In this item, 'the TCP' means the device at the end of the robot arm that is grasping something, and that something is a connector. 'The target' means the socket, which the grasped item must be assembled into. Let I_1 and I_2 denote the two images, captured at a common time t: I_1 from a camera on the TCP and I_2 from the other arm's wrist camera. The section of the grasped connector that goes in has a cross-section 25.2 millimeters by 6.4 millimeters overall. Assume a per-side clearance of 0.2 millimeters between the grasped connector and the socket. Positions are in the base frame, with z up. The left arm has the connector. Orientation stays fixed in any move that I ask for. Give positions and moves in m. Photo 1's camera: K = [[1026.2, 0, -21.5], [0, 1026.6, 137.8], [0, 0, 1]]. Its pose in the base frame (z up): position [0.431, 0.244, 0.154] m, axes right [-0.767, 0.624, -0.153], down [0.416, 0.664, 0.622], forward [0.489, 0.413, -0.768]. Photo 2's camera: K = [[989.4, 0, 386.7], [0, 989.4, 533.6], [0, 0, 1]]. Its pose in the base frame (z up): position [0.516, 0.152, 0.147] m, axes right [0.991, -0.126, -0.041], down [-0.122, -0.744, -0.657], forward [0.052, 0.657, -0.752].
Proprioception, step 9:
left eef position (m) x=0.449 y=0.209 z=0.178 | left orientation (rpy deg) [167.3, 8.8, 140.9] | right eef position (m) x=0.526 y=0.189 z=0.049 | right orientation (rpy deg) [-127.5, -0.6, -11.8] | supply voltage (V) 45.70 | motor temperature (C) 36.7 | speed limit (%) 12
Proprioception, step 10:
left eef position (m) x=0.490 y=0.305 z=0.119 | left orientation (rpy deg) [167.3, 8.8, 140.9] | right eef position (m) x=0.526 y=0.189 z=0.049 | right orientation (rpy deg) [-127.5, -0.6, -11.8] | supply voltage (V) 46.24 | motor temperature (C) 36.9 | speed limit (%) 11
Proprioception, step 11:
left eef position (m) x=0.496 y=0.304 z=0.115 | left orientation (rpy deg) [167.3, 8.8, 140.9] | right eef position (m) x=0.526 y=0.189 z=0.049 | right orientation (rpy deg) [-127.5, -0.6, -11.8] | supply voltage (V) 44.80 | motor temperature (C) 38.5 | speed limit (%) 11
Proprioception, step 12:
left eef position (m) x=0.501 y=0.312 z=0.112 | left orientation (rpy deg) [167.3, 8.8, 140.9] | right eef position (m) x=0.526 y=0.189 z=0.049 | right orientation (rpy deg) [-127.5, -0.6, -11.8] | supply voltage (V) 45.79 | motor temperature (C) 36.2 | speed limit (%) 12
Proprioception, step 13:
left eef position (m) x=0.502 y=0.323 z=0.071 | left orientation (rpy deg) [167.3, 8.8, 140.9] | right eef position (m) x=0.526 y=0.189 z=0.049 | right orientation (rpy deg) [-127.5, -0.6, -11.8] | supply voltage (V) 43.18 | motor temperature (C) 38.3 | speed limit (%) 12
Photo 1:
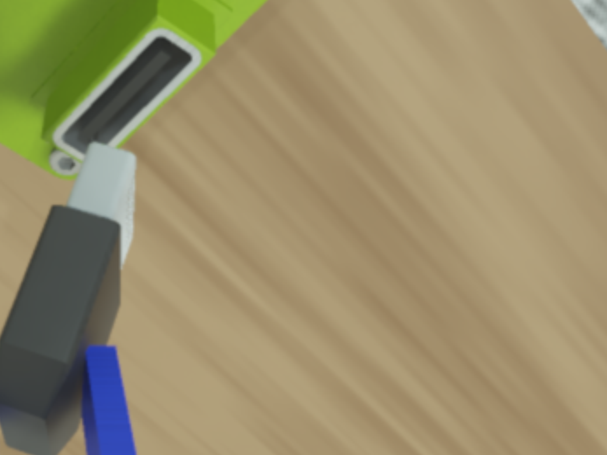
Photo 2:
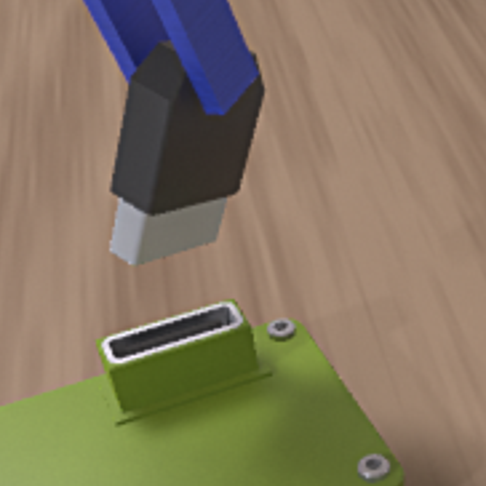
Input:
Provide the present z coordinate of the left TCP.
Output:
0.071
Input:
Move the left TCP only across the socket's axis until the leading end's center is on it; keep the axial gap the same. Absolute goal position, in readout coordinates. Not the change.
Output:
x=0.500 y=0.321 z=0.071
